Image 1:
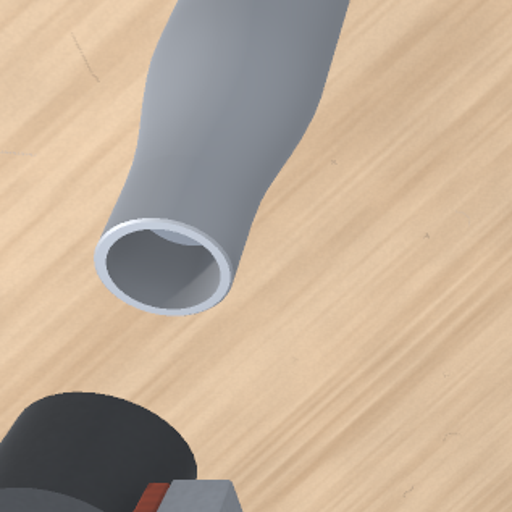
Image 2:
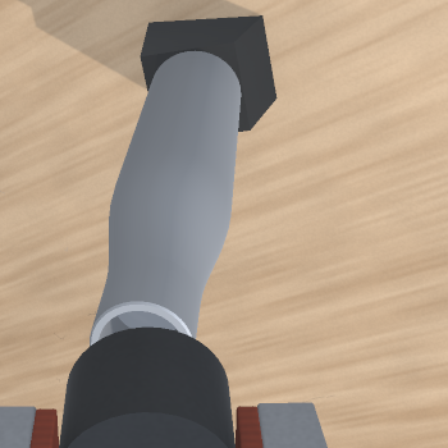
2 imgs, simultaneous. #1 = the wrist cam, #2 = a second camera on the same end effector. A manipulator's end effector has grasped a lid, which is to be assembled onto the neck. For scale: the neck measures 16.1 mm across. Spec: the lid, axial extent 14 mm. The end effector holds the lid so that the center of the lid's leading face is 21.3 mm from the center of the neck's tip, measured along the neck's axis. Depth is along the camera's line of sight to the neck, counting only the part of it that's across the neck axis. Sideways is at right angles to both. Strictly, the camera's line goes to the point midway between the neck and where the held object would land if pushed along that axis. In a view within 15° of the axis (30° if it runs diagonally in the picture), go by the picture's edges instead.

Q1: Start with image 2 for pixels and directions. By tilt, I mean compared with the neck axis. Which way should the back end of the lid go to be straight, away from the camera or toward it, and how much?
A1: Toward the camera, 2 degrees.
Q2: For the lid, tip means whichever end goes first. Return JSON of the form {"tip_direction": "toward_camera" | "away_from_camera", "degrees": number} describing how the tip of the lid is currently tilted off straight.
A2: {"tip_direction": "toward_camera", "degrees": 2}
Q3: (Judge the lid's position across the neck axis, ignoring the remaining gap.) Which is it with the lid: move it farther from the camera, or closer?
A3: Move it farther from the camera, 10.0 mm.
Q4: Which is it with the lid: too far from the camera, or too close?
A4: Too close to the camera, 10.0 mm.
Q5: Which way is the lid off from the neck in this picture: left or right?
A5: right
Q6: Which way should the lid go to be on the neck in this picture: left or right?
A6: left
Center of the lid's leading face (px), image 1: (107, 454)
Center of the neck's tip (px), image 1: (163, 270)
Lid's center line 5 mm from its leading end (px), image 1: (88, 487)
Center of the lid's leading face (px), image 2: (147, 392)
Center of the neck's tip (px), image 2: (141, 348)
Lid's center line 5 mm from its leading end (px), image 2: (147, 421)
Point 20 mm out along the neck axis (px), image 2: (121, 443)
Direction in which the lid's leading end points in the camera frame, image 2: [-0.01, -0.37, 0.93]
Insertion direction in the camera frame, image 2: [0.11, -0.32, 0.94]
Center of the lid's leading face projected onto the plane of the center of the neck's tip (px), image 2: (166, 295)
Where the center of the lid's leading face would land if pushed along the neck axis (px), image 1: (154, 327)
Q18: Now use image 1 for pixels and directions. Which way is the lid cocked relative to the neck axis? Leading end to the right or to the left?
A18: Right
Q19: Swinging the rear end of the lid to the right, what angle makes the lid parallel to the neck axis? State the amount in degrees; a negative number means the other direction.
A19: +7
